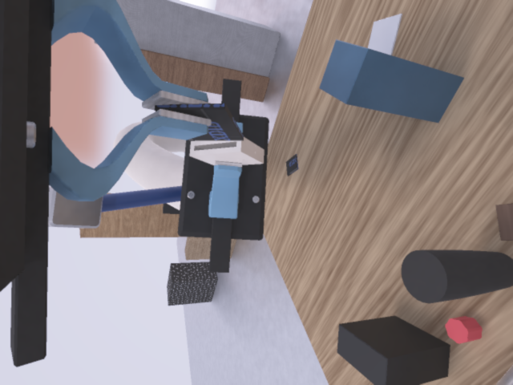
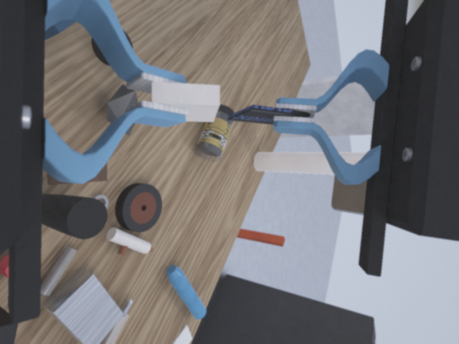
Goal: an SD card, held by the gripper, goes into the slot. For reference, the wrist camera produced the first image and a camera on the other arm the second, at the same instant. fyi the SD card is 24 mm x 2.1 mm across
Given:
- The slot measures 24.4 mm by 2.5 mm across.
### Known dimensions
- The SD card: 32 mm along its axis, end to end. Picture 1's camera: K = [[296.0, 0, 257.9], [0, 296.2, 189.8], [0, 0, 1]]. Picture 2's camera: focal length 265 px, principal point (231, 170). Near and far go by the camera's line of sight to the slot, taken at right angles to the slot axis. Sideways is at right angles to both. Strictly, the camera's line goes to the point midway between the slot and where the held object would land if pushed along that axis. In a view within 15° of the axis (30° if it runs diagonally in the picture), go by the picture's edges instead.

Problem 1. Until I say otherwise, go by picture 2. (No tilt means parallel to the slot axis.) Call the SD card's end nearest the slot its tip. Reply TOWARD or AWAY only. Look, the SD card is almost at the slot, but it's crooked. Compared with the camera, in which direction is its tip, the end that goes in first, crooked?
TOWARD
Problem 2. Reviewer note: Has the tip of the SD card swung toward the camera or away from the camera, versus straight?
The tip has swung 18° toward the camera.
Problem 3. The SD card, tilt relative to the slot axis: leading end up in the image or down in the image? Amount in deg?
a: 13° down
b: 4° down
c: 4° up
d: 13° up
c
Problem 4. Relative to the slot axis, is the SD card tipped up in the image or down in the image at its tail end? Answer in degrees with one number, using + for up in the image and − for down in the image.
-4
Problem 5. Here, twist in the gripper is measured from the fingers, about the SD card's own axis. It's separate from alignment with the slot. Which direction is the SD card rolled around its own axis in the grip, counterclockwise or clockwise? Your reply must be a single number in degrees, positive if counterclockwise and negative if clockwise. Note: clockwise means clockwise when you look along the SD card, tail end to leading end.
-2
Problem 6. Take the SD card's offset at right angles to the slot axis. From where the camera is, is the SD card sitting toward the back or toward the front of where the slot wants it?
back
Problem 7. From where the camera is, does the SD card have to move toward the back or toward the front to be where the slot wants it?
front
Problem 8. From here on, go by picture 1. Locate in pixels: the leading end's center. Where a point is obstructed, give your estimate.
(216, 138)
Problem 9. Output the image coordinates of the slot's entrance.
(214, 146)
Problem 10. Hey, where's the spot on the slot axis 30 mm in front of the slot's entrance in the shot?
(170, 124)
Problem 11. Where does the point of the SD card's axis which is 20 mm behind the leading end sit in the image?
(201, 120)
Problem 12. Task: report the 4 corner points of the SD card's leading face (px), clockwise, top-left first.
(189, 136), (243, 136), (243, 140), (189, 140)
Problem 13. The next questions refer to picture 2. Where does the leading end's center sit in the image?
(238, 113)
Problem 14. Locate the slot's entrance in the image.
(216, 106)
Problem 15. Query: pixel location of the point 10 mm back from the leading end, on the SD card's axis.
(257, 115)
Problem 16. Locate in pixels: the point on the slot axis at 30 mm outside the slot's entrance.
(284, 108)
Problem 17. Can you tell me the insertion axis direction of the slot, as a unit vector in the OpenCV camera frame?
[-0.99, 0.00, -0.14]
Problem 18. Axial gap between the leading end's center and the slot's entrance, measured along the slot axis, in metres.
0.0112 m
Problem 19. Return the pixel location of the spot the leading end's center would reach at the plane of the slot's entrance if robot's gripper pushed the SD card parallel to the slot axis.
(214, 112)
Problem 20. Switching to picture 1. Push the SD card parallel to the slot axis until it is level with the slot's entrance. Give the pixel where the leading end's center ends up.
(230, 145)
